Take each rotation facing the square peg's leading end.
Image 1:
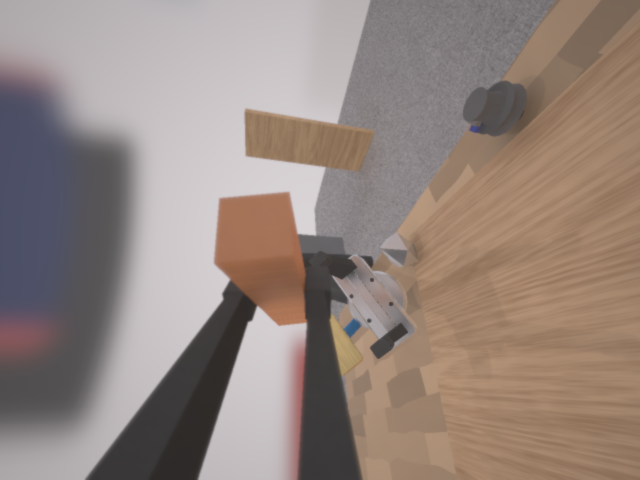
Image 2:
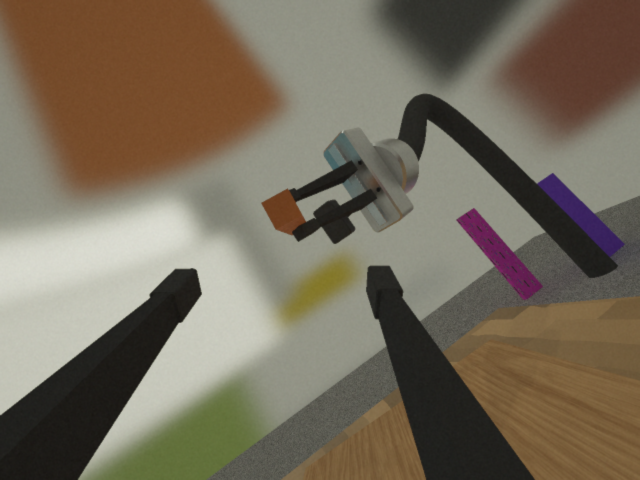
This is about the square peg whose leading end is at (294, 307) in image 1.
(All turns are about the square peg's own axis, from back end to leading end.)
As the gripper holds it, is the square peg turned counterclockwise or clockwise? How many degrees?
clockwise, 4.9°
